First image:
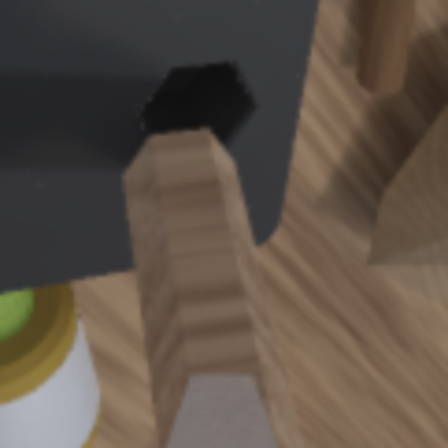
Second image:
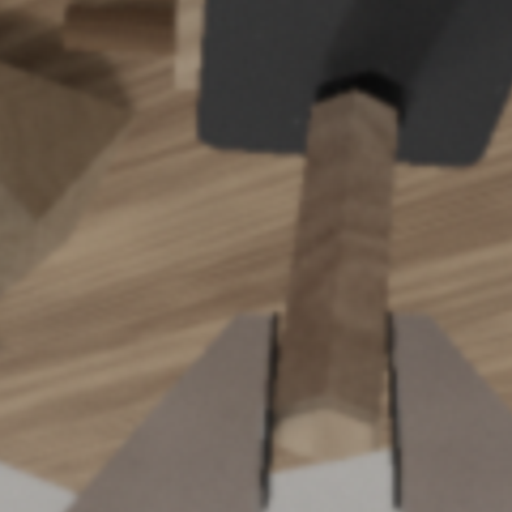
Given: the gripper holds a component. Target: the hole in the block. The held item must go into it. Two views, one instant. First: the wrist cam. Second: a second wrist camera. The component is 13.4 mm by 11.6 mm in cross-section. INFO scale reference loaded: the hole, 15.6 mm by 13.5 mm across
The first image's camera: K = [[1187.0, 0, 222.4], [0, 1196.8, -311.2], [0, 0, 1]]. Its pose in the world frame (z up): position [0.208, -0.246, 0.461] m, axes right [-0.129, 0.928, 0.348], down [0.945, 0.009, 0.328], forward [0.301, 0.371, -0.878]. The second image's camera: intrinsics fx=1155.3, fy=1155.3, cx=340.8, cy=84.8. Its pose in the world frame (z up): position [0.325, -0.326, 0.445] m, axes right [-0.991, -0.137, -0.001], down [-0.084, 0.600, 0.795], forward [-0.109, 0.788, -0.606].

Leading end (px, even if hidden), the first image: [177, 163]
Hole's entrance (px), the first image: [197, 113]
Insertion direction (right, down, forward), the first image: [-0.35, -0.33, 0.88]
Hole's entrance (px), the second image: [362, 105]
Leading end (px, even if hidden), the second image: [354, 121]
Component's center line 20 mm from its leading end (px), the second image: [344, 232]
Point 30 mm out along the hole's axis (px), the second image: [364, 293]
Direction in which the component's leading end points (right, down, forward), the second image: [0.07, -0.68, 0.73]
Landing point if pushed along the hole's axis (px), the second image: [354, 86]
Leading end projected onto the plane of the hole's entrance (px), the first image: [162, 130]
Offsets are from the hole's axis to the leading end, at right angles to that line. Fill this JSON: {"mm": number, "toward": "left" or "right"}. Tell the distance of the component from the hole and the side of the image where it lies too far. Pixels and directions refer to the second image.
{"mm": 1, "toward": "left"}
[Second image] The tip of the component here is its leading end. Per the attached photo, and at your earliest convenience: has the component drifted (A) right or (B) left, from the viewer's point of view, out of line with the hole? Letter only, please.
B
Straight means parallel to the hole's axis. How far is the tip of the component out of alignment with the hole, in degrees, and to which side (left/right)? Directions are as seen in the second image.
4 degrees, right
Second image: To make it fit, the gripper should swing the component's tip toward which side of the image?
Left
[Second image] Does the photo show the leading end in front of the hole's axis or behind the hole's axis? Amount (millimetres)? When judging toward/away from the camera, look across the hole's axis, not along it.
5 mm in front
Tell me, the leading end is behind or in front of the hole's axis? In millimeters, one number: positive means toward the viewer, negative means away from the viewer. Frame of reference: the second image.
5
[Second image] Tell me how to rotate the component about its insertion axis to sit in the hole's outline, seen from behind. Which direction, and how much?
Clockwise, 8 degrees
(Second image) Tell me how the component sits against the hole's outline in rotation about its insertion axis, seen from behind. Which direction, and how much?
Counterclockwise, 8 degrees
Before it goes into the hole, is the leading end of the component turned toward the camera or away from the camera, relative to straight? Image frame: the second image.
away
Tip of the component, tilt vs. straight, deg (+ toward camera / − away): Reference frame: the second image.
-10°
